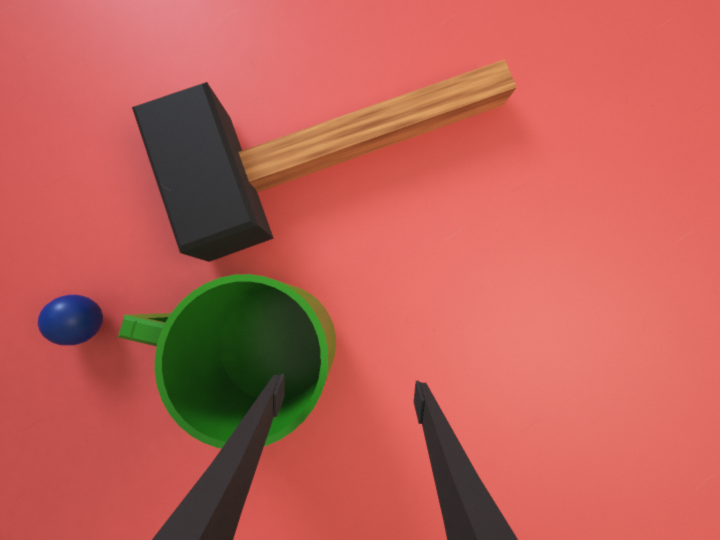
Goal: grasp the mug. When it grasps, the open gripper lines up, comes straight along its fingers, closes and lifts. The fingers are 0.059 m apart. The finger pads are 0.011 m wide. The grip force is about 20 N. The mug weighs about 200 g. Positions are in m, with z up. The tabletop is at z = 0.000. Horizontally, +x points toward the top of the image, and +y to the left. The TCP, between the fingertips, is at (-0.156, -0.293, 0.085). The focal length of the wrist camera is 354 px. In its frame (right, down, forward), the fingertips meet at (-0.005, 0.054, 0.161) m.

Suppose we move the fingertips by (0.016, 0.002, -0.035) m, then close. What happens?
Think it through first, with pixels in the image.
Open fingertips: (293, 341) and (399, 346)
Their height above the table: 0.050 m
Way in: clear.
The fingers overlap it by 0.031 m from their tips.
Width at the pads: 0.004 m
Once gripped, the pads press on it about 10° from head-on.
Weight: about 200 g
Center of mass: (256, 346)
The pads can hold that.
Answer: It's held firmly, and lifts cleanly.

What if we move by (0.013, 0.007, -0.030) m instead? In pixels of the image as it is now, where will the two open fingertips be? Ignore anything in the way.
(282, 348) and (391, 354)

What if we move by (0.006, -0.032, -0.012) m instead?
(356, 366) and (475, 372)
